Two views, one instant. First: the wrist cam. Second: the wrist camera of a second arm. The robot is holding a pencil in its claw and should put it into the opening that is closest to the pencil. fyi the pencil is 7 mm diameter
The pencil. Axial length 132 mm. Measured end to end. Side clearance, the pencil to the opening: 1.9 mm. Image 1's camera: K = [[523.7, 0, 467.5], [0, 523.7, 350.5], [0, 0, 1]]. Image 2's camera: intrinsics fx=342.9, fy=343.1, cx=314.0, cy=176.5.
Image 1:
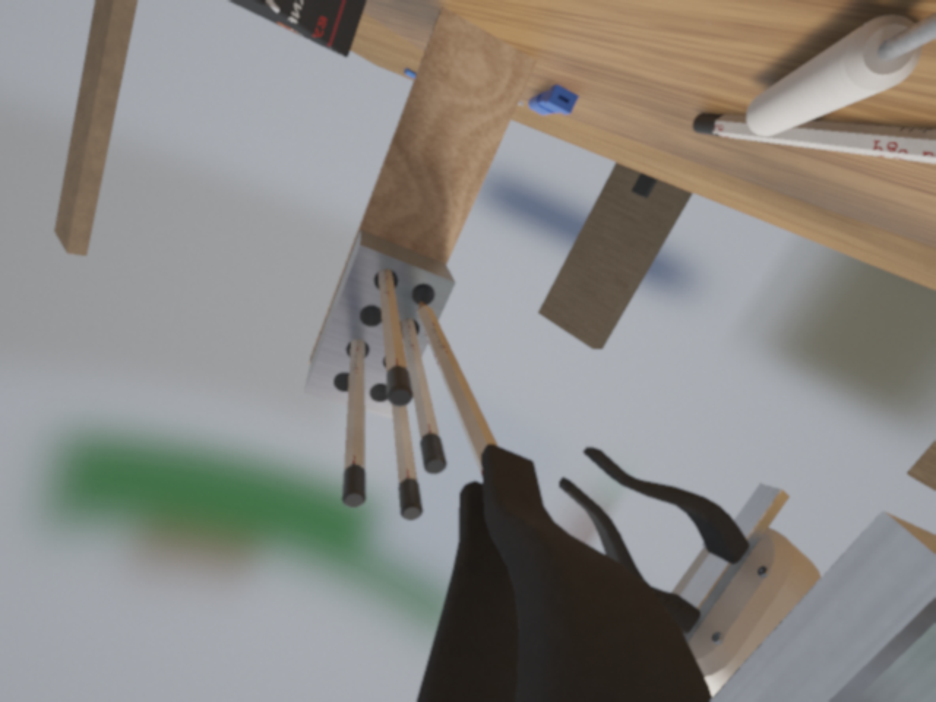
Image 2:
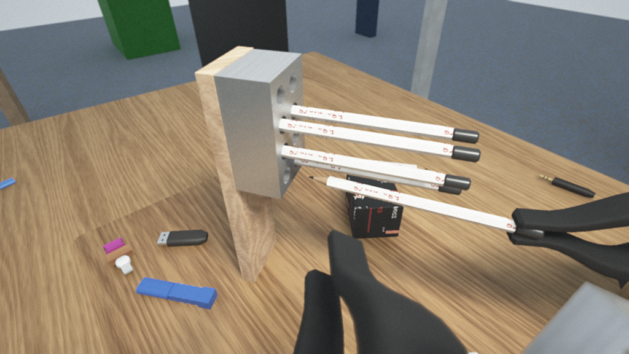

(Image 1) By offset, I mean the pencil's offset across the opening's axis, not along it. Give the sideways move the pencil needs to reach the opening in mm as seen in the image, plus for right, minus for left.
+2.2 mm

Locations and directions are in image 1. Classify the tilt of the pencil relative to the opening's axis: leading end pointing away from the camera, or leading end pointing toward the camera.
toward

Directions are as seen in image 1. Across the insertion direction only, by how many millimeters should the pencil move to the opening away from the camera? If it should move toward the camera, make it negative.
+2.2 mm

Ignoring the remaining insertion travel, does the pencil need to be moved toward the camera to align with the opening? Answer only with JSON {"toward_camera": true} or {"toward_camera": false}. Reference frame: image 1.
{"toward_camera": false}

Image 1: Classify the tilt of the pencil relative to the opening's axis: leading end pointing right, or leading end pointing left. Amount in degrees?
left, 3 degrees

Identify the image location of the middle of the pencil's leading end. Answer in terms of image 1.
(420, 301)

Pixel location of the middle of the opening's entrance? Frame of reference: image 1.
(423, 294)

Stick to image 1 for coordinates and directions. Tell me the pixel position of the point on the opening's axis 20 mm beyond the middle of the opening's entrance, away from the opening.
(428, 309)

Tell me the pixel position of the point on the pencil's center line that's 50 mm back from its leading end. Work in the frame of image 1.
(442, 351)

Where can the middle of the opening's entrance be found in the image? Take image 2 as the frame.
(286, 175)

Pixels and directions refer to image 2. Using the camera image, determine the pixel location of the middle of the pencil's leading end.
(308, 176)

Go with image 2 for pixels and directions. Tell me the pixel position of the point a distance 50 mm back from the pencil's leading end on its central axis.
(386, 195)

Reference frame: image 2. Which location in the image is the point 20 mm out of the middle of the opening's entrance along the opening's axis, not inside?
(316, 181)

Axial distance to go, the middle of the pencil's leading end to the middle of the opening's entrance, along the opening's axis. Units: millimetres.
13.9 mm

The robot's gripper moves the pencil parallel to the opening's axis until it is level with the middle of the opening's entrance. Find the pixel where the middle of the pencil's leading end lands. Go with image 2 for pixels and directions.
(288, 172)

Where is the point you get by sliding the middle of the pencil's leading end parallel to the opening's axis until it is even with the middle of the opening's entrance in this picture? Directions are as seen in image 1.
(417, 291)

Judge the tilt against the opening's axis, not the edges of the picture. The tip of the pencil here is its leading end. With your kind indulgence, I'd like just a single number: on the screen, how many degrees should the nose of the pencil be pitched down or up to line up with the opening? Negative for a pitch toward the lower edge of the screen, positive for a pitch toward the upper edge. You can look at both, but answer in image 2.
-2°

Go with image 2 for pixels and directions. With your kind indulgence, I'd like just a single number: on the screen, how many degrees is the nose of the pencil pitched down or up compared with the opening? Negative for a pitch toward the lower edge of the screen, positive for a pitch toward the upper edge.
+2°
